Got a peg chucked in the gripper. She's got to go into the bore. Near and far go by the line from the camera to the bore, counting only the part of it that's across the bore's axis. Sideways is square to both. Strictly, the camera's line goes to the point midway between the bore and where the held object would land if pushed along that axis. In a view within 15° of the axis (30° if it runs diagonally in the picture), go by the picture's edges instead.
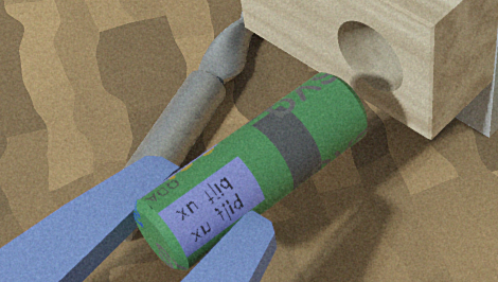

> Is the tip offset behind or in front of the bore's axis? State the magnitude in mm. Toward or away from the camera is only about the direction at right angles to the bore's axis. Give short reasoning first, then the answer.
Tip at [345, 102], bore at [369, 56]
Gap along the axis ≈ 10.9 mm
Pushed straight in, it lands at [381, 69]
Its miss has a component of 0.4 px toward the viewer
Scale that way ≈ 2.67 px/mm
Offset = 0.4 / 2.67 = 0.1 mm
Answer: 0.1 mm in front

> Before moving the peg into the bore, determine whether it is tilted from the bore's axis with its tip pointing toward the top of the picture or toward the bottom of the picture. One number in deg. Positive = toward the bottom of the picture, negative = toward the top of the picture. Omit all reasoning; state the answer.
+5

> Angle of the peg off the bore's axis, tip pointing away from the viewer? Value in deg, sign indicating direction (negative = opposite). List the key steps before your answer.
If it were straight, the peg would be seen about 61° from end-on
It's seen about 64° from end-on
Its tail end leans 64 - 61 = 3° away from the viewer, so its tip points toward the viewer
Answer: -3

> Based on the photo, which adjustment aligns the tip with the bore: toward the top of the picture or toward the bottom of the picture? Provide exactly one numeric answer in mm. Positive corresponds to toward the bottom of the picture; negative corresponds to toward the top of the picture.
-3.5
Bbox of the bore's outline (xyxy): [337, 20, 402, 91]
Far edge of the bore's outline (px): [353, 71]
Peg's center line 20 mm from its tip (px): [265, 160]
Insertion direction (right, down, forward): [0.66, -0.58, 0.48]
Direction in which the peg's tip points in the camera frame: [0.73, -0.53, 0.43]
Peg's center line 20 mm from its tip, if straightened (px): [273, 165]
